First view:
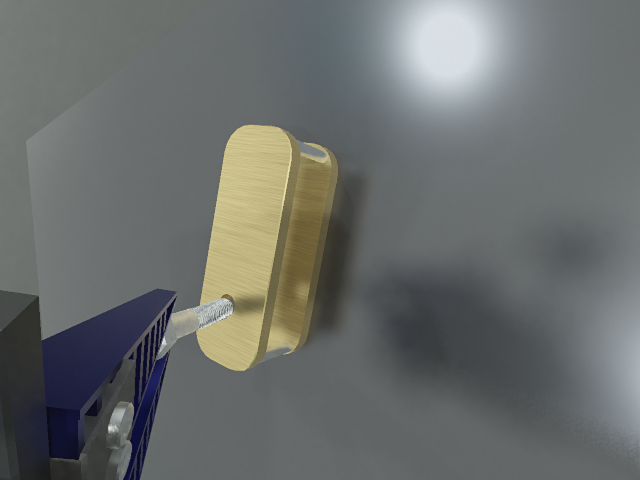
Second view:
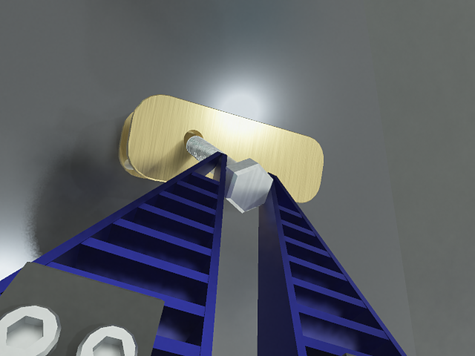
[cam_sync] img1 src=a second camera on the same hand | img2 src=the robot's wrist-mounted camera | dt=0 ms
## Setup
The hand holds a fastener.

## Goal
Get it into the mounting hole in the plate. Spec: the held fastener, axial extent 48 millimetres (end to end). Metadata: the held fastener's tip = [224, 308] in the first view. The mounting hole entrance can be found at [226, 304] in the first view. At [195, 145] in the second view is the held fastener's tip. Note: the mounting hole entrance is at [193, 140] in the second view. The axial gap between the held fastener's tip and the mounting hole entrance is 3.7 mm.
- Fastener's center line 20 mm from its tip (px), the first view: [196, 318]
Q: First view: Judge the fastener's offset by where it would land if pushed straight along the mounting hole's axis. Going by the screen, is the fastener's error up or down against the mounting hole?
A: The error is down on the screen.
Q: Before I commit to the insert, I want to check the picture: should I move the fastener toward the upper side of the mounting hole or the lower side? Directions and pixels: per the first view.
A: Move it toward the upper side in the picture.
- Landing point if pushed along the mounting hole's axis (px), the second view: [192, 145]
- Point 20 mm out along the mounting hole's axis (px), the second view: [212, 135]
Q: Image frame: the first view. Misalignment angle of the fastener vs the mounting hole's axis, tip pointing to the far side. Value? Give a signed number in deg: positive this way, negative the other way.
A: 17.3
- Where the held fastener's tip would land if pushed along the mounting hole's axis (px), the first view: [231, 307]
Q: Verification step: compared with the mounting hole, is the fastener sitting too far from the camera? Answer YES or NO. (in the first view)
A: NO
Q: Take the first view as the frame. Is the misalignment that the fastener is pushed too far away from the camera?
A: No
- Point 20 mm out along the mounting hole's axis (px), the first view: [186, 311]
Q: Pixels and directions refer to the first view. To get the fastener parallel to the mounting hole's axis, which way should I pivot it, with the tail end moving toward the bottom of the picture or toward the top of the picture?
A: Up
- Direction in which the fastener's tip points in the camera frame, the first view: [0.23, 0.00, 0.97]
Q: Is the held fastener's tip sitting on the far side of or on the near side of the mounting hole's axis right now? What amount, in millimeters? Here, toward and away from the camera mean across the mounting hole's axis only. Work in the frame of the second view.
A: 1.1 mm to the near side
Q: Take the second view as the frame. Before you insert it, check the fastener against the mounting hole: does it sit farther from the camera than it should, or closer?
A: Closer
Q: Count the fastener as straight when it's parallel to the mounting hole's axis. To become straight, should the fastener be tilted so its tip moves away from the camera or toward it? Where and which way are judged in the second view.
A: It should be tilted so its tip moves toward the camera.
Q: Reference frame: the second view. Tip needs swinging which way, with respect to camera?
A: Toward the camera.
